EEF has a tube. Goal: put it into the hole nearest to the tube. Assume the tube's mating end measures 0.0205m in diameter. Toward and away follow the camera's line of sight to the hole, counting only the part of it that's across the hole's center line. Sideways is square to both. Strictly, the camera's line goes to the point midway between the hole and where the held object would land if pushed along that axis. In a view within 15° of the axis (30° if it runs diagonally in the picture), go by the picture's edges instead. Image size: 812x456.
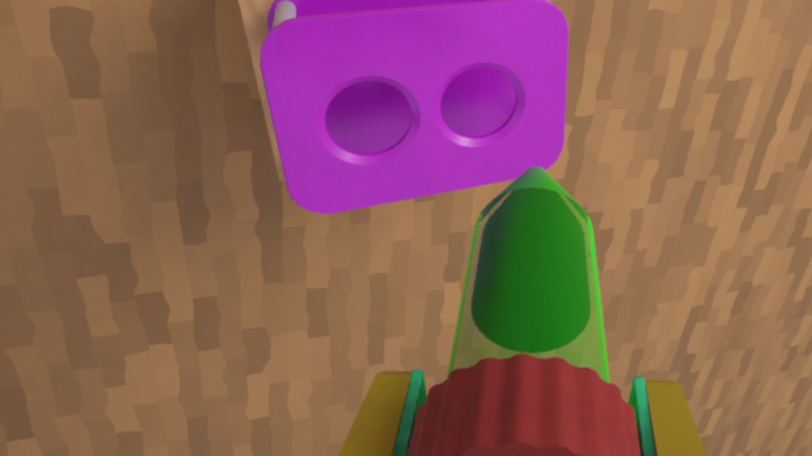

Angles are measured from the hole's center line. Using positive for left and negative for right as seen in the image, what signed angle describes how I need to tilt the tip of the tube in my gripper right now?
18°

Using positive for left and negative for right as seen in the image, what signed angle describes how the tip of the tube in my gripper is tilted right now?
-18°

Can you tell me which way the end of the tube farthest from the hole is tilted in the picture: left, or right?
Left

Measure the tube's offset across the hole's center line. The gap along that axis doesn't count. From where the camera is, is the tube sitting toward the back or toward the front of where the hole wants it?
front

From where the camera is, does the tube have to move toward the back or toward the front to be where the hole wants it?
back

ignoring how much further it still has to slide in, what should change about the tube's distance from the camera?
make it farther

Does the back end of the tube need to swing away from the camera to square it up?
Yes

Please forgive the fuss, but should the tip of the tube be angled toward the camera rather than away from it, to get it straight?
Yes
